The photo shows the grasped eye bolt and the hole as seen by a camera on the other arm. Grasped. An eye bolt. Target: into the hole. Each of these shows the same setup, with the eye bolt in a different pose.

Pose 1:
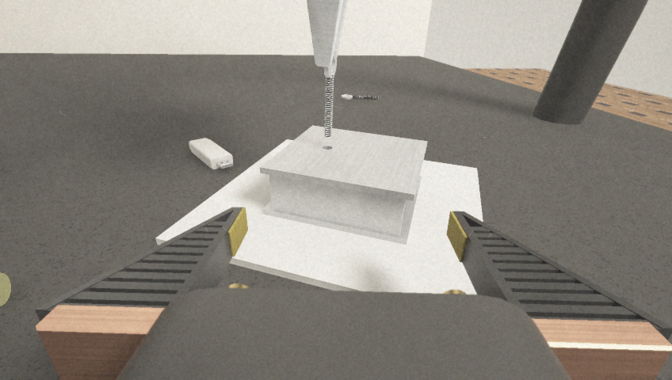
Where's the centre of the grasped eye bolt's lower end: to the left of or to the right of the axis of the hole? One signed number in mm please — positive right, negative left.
0.1
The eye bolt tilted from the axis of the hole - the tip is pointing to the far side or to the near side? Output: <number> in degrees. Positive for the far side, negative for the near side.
0
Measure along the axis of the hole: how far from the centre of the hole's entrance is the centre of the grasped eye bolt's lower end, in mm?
5.7 mm

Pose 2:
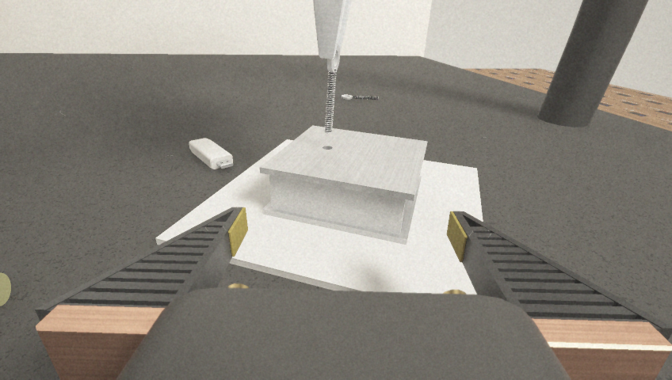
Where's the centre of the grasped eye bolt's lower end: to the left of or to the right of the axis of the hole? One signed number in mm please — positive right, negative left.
0.1
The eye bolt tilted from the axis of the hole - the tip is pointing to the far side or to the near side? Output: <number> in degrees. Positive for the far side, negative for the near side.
-1
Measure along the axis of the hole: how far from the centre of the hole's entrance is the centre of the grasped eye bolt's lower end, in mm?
8.3 mm

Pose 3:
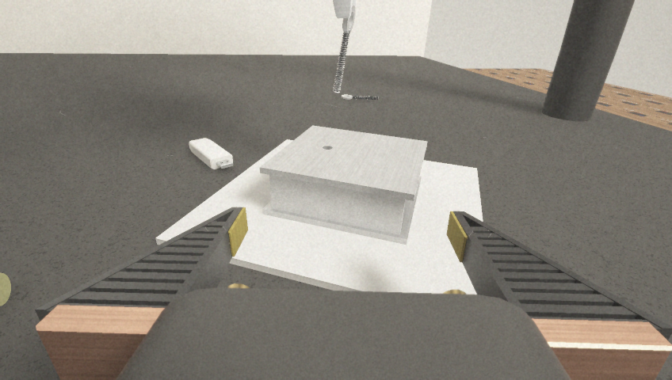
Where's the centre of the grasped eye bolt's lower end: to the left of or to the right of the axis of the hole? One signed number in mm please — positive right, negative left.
3.6
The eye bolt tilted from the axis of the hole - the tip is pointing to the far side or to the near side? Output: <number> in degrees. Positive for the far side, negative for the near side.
1
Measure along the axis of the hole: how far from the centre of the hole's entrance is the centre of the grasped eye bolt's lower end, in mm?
24.0 mm

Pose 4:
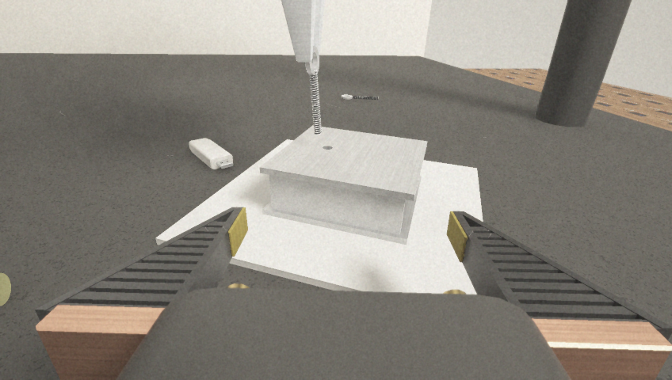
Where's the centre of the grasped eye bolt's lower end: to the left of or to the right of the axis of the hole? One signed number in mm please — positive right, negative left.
-5.0
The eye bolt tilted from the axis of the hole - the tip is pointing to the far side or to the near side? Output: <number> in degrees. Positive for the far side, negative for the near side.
1
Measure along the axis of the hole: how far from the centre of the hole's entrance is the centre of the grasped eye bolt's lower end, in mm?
7.0 mm

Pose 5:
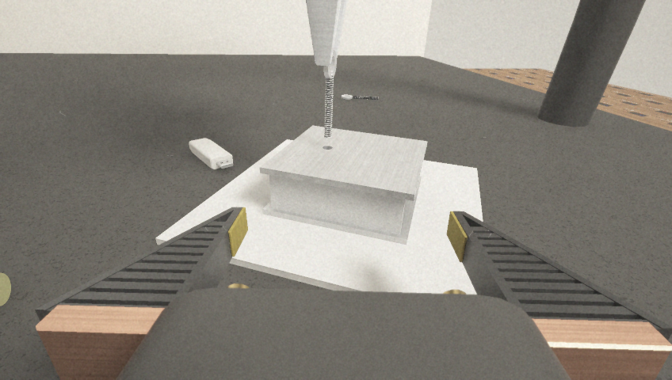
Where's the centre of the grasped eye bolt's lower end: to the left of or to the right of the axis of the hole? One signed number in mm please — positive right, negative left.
0.0
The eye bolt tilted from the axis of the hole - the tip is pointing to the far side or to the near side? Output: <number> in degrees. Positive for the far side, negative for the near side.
0
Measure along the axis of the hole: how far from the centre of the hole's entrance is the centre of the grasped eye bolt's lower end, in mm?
5.6 mm

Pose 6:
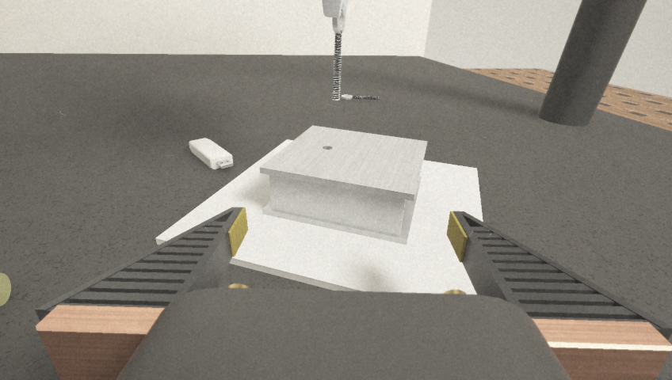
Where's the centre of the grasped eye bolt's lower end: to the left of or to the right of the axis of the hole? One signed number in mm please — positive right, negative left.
3.4
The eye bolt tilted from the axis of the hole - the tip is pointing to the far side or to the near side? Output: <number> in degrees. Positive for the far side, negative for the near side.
-3
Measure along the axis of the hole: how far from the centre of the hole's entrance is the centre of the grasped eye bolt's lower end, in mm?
24.6 mm

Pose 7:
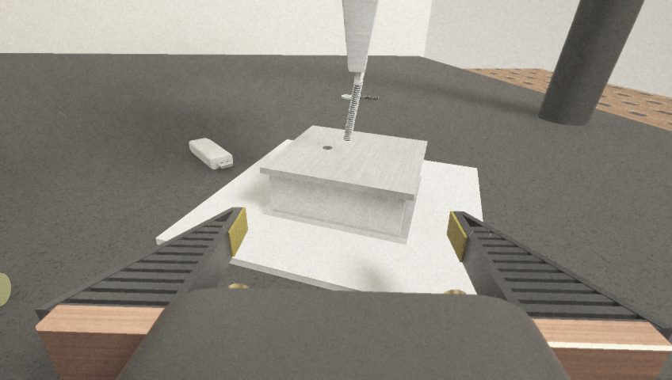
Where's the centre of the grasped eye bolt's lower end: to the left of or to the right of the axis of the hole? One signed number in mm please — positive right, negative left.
9.6
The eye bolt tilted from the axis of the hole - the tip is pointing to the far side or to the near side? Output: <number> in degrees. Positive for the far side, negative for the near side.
11
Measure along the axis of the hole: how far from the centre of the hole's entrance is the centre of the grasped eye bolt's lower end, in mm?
6.1 mm

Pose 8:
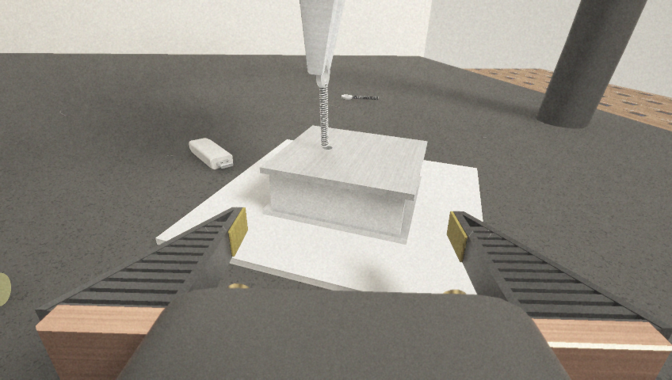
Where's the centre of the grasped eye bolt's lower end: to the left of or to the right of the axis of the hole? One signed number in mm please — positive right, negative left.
-1.4
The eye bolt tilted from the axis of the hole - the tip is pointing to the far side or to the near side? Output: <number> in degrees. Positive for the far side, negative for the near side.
2
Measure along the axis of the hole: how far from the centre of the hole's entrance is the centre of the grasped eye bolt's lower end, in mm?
2.1 mm
